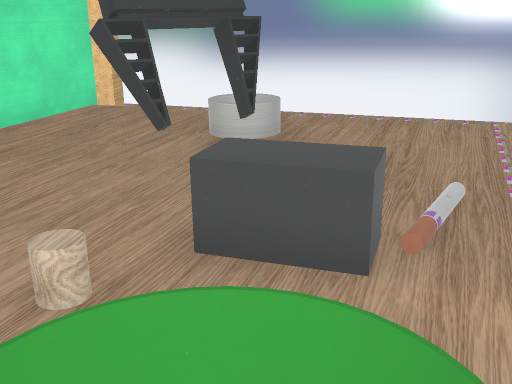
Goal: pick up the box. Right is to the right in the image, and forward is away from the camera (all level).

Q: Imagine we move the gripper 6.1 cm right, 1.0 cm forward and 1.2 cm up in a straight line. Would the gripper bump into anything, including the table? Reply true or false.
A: false
